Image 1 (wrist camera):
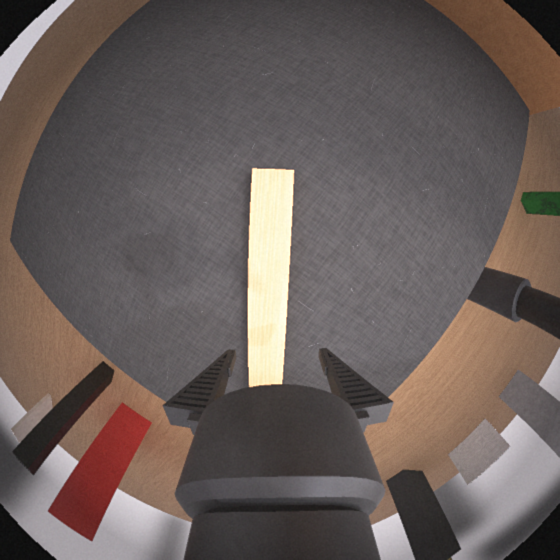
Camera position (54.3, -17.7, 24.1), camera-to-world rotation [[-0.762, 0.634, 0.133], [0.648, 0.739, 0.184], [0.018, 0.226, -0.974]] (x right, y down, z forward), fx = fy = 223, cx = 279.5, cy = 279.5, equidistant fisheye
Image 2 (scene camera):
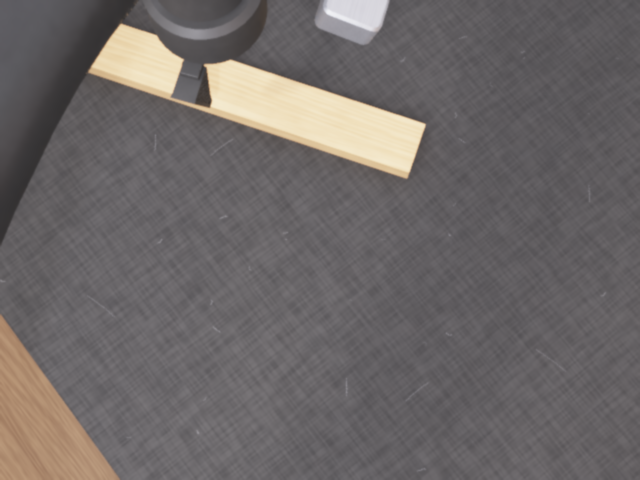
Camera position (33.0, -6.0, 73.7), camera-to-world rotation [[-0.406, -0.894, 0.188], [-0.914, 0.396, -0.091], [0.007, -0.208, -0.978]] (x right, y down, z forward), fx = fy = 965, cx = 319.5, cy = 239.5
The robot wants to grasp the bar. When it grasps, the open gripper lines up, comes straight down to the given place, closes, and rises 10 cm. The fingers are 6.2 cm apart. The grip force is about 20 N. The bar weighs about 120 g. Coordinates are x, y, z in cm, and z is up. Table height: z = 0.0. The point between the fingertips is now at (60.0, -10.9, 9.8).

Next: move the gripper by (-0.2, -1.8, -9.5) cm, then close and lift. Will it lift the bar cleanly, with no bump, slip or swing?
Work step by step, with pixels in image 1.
Open fingertips: (240, 296) and (295, 296)
Their height above the table: 0.4 cm
Way in: clear.
The fingers overlap it by 1.4 cm from their tips.
Width at the pads: 4.1 cm
Once gripped, the pads press on it head-on.
Weight: about 120 g
Center of mass: (267, 299), 0.3 cm horizontally from the middle of where it's gripped
The pads can hold that.
Answer: Yes.

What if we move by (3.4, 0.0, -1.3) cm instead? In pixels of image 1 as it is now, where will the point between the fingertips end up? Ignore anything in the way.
(246, 367)

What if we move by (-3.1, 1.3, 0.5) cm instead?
(321, 344)
